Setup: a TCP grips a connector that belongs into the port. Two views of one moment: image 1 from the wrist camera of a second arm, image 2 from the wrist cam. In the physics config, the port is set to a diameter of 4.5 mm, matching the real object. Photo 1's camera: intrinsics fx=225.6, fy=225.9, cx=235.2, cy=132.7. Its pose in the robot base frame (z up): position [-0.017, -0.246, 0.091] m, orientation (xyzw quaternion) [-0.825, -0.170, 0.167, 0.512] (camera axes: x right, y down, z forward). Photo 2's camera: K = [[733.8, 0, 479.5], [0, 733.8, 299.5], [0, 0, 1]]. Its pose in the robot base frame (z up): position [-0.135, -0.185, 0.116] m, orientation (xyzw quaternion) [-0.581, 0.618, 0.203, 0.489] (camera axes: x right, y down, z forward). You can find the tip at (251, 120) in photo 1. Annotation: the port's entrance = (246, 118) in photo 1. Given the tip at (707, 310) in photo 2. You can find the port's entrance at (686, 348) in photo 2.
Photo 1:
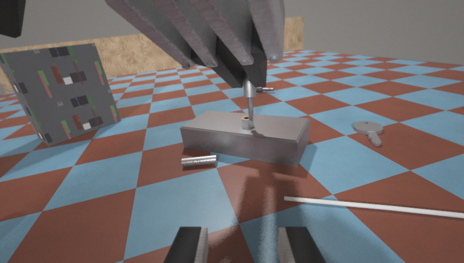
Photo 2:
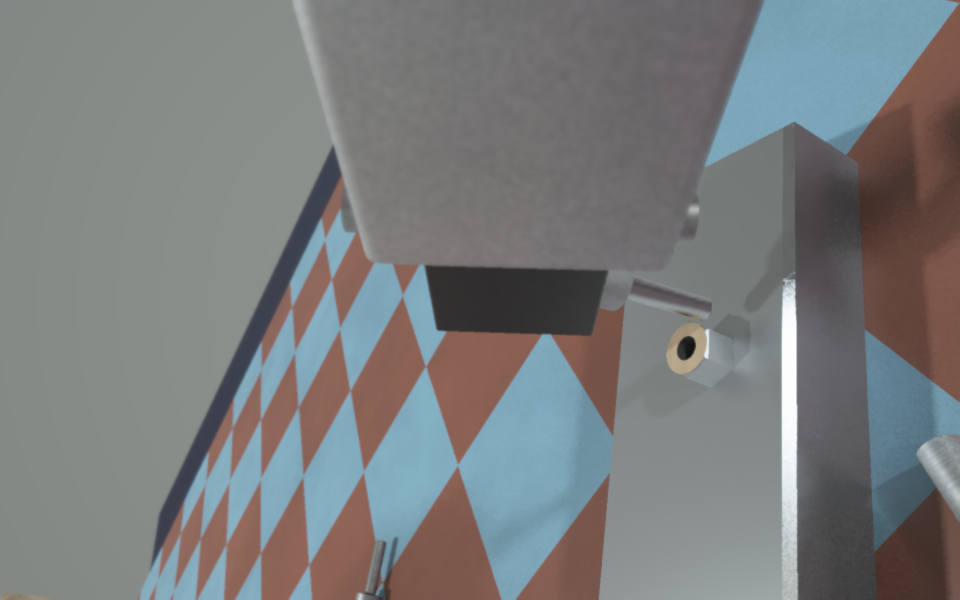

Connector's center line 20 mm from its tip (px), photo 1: (249, 93)
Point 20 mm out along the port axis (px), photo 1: (244, 93)
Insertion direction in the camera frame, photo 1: [0.10, 0.90, 0.42]
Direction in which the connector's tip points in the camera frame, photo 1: [0.07, 0.96, 0.28]
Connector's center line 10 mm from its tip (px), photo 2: (658, 296)
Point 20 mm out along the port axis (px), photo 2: (598, 312)
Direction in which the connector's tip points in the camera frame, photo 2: [0.91, 0.24, 0.33]
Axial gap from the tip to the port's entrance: 0 mm
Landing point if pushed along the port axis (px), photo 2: (708, 310)
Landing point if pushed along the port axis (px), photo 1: (251, 120)
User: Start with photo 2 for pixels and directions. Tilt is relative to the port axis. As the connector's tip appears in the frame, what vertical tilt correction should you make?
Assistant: Tip tilted down
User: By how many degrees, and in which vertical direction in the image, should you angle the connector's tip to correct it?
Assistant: 6.2° down
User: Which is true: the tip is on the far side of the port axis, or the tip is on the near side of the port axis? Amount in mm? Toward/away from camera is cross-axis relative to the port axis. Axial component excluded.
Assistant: 1 mm to the near side
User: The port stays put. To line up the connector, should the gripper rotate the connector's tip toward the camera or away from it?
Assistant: Rotate the tip 6.4° away from the camera.
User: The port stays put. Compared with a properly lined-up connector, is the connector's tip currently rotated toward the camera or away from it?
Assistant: The tip is rotated 6.4° toward the camera.
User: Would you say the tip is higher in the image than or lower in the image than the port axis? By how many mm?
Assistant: 7 mm higher
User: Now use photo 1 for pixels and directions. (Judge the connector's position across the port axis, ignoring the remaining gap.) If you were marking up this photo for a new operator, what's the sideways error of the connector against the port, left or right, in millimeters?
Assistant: Right, 3 mm
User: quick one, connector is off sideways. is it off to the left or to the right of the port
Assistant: to the right
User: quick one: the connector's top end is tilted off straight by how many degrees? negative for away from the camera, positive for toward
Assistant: -8.8°
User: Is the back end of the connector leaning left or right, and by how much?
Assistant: Right, 1.6°
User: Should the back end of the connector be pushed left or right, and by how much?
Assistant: Left, 1.6°
